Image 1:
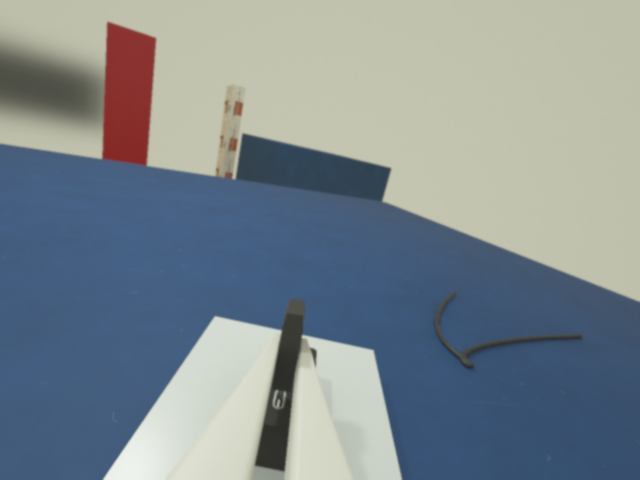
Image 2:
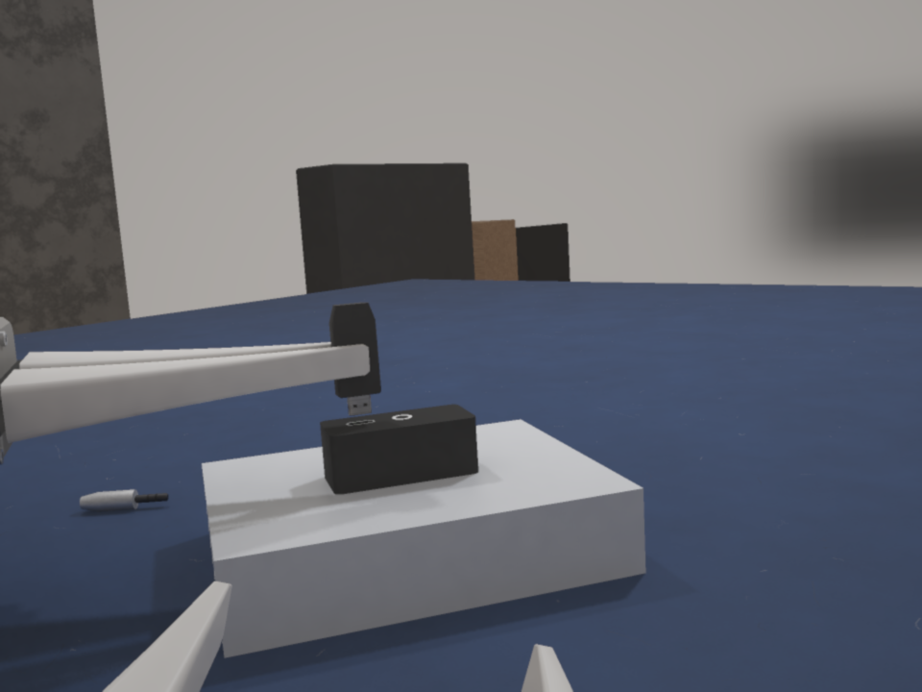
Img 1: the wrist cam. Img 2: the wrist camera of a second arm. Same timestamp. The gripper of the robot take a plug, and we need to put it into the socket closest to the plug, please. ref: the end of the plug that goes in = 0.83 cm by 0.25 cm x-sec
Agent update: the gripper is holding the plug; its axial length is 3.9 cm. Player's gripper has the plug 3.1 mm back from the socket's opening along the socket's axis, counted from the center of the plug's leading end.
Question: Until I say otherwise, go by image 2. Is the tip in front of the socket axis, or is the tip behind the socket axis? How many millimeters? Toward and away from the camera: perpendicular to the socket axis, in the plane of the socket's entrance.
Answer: 0.0 mm
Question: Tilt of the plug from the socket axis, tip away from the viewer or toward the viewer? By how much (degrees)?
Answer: Toward, 2°
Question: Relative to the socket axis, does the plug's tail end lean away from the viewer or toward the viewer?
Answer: Away
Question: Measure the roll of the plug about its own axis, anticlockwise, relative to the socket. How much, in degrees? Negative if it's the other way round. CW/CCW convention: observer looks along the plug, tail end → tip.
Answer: 2
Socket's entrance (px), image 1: (279, 398)
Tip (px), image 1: (280, 392)
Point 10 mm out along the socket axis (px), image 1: (284, 378)
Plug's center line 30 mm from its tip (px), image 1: (292, 327)
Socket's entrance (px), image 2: (360, 422)
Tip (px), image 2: (360, 414)
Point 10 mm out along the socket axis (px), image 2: (358, 394)
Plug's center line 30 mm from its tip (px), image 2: (352, 328)
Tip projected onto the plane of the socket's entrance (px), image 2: (360, 422)
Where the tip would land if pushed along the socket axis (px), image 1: (279, 398)
